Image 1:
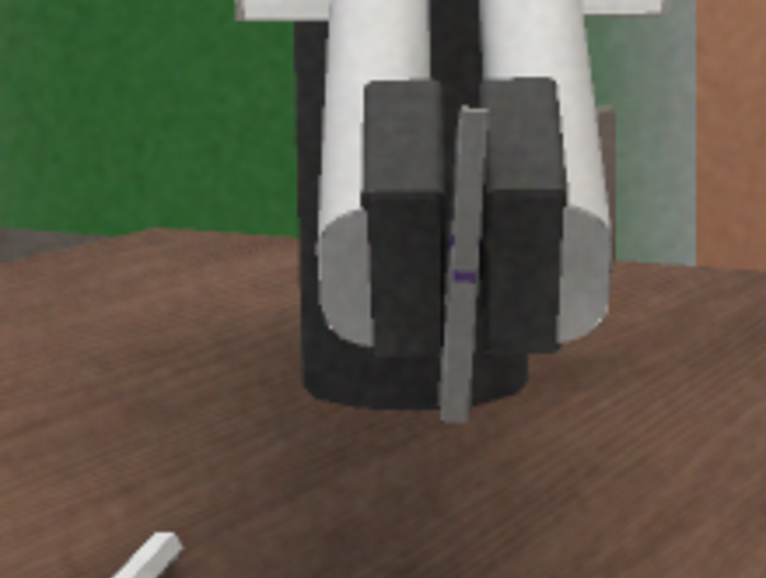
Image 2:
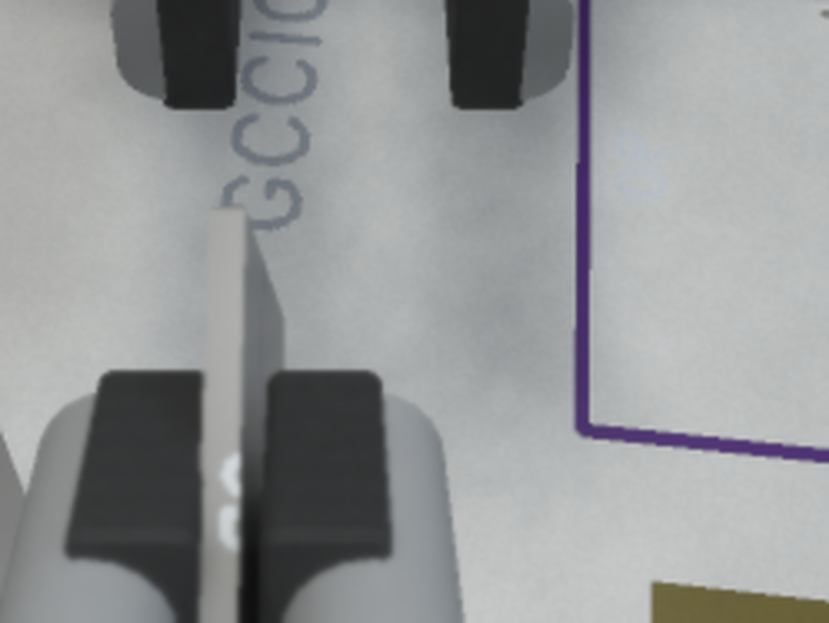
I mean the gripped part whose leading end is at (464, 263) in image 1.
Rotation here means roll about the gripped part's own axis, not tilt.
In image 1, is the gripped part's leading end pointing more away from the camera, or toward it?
Toward
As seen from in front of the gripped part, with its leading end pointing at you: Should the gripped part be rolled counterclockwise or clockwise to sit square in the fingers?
Counterclockwise
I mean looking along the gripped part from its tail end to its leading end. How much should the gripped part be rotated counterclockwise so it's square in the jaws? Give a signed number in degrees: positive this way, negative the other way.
-4.7
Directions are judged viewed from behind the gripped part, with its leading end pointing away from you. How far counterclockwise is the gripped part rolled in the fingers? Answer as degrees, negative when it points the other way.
4.7
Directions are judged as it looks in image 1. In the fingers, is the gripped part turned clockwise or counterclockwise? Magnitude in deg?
Clockwise, 4.7 degrees
